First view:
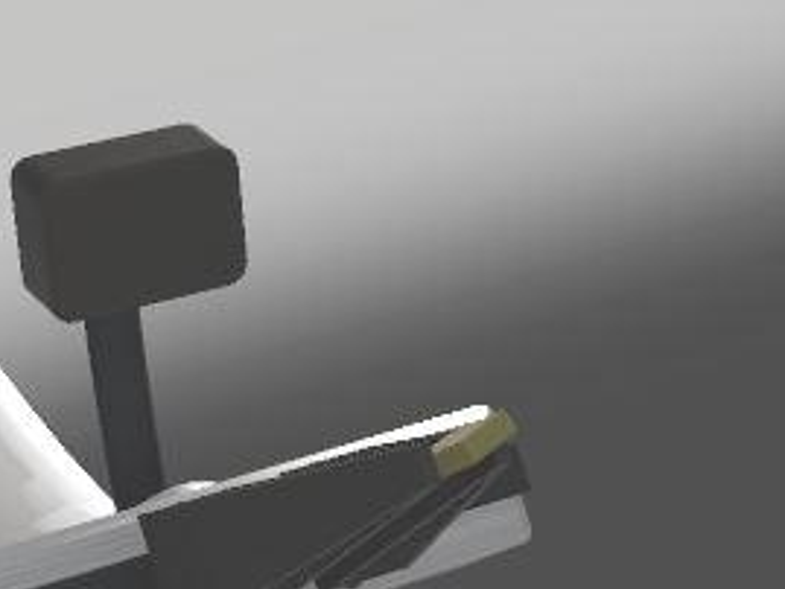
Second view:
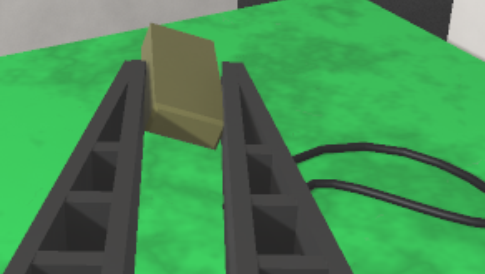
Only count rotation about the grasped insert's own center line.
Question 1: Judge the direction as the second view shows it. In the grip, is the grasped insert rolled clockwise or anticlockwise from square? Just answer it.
clockwise
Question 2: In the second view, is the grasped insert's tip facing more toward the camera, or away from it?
away
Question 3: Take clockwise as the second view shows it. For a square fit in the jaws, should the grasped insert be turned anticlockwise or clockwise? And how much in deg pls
anticlockwise, 18.6°
